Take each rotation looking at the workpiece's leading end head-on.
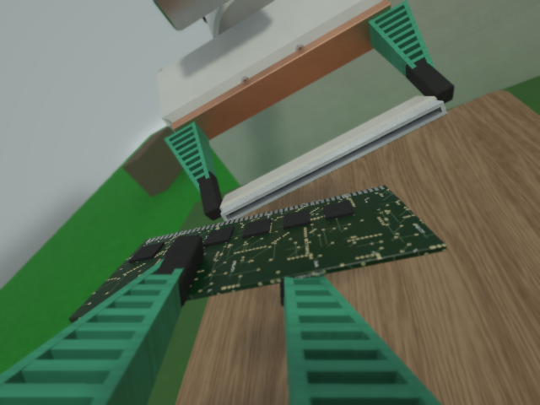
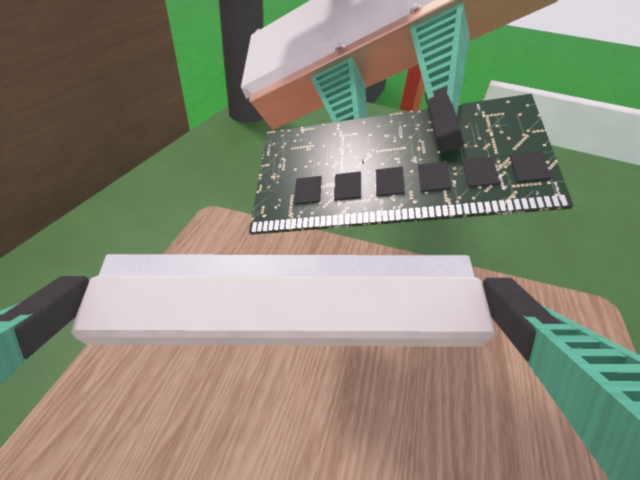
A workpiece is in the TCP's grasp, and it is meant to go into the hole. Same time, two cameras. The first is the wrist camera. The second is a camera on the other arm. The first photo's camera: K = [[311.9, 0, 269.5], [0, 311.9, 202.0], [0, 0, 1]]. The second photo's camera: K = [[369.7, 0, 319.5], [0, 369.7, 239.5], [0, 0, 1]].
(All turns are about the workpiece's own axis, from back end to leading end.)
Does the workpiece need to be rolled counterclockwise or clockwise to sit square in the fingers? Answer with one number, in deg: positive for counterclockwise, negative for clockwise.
15
